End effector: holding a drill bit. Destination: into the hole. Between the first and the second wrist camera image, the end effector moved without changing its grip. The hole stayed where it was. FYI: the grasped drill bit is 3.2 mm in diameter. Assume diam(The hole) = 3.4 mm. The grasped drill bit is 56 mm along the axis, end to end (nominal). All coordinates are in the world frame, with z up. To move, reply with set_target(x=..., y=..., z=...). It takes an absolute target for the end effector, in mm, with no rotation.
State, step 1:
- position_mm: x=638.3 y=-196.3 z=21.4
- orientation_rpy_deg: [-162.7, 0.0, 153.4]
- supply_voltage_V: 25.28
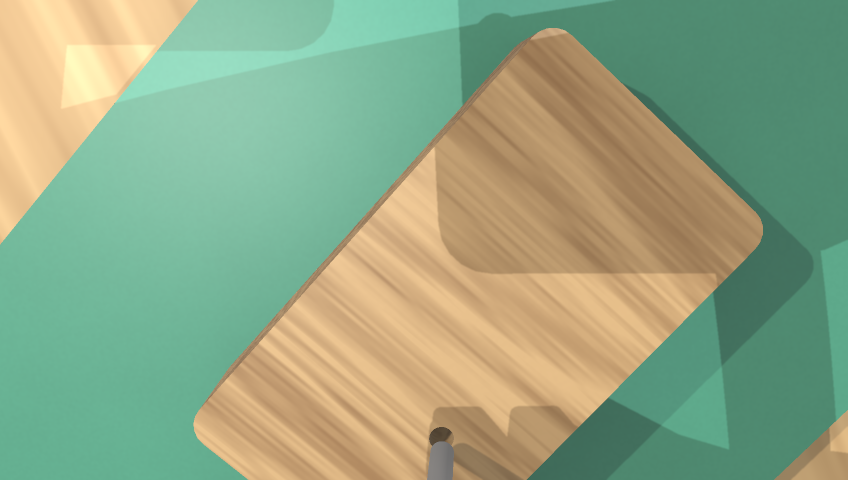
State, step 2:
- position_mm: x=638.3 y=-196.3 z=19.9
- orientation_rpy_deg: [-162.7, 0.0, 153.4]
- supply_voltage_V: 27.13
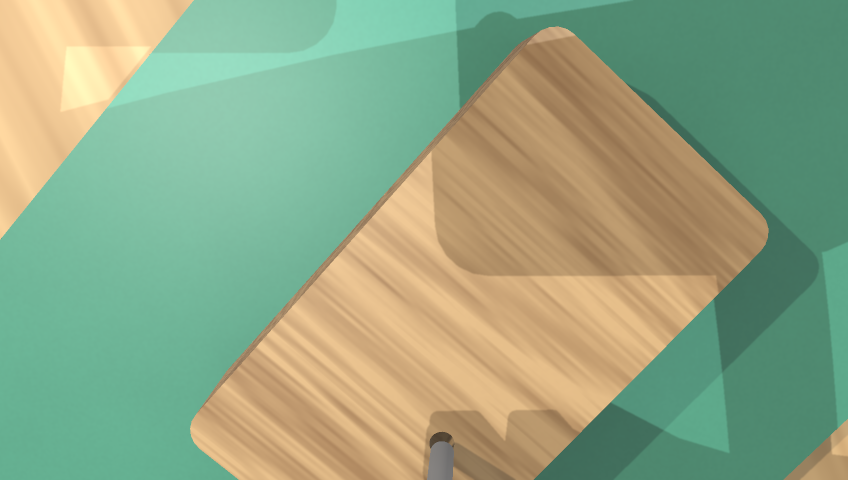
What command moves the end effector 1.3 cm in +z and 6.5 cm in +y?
set_target(x=638.3, y=-131.3, z=32.9)
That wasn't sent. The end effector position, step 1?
x=638.3 y=-196.3 z=21.4
